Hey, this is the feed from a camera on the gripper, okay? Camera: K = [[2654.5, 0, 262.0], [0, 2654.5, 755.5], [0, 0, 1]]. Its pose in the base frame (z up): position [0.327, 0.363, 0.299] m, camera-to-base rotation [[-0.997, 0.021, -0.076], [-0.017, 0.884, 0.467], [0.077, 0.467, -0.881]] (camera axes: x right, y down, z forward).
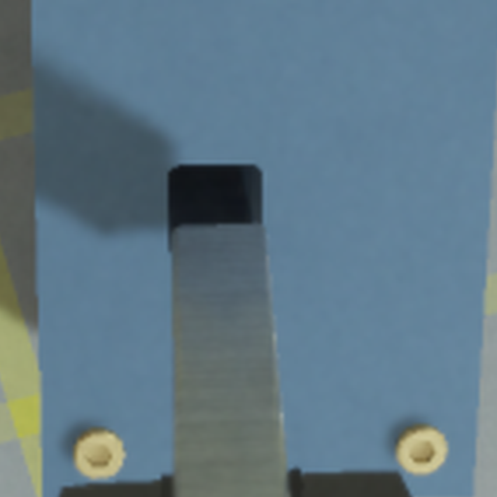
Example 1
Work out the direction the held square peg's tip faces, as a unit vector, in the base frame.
[-0.04, -0.08, -1.00]

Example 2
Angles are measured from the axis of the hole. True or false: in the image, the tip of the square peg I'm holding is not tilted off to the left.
True

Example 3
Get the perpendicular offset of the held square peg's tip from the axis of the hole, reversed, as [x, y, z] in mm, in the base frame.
[0.0, -2.8, 0.0]

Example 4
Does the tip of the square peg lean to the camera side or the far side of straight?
It leans to the camera side, by 4°.

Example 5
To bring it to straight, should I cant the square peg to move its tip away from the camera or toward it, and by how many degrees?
Tip away from the camera, 4°

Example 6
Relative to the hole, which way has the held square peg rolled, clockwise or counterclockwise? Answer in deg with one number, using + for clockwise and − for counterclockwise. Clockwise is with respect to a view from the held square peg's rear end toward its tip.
-3

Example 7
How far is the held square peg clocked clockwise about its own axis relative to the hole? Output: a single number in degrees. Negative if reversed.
-3

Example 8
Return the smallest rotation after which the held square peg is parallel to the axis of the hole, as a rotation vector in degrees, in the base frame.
[4, -3, 0]

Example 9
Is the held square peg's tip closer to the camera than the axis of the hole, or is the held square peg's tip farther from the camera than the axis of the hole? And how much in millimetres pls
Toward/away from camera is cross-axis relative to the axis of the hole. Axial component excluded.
farther, 2.7 mm

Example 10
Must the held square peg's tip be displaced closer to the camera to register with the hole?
yes

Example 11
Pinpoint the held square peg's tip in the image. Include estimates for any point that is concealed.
(220, 268)

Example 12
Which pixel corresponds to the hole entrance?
(215, 211)

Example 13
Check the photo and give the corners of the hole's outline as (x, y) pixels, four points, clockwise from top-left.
(167, 165), (262, 164), (261, 257), (167, 257)

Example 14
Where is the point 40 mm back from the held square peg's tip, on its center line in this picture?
(229, 462)

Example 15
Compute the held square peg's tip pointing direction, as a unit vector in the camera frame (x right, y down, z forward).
[-0.03, -0.53, 0.85]

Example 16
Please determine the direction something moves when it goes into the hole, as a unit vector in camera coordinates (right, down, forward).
[-0.08, -0.47, 0.88]

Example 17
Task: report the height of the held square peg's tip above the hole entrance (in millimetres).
8.3 mm

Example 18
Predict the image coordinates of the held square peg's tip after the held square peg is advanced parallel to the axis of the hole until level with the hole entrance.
(215, 240)
